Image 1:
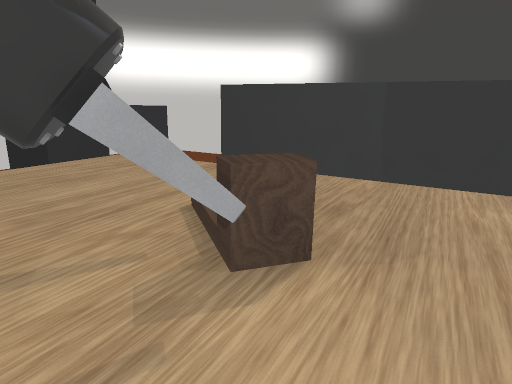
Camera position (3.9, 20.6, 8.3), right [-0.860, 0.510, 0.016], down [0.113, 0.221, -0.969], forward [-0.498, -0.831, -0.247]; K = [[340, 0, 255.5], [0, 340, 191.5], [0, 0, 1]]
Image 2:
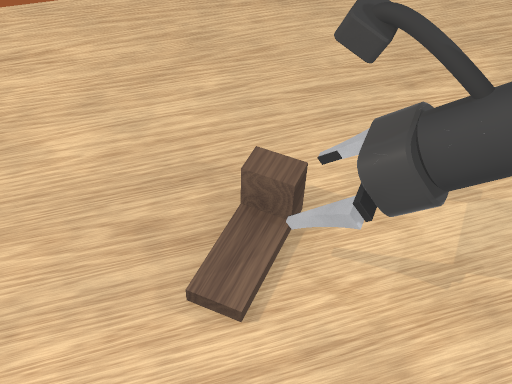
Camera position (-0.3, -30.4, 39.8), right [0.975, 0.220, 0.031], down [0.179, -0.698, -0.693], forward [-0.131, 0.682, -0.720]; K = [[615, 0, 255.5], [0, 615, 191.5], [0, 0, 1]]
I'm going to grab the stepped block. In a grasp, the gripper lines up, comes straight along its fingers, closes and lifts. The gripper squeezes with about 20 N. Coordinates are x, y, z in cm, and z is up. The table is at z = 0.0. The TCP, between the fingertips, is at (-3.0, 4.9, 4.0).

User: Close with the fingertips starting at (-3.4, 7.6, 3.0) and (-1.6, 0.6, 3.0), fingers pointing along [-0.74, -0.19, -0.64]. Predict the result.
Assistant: A finger catches its edge, and pushes it aside.
